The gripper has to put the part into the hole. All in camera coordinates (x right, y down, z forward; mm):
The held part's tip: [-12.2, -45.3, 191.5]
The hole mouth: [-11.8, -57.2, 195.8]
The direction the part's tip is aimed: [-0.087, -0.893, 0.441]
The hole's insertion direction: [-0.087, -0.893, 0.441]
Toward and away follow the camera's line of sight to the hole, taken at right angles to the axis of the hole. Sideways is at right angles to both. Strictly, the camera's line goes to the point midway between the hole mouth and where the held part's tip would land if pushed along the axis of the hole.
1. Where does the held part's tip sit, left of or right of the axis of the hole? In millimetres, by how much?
left, 1.4 mm
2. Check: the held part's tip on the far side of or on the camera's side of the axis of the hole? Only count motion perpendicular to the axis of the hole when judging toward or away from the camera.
far side
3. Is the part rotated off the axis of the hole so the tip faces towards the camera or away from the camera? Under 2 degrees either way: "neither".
neither
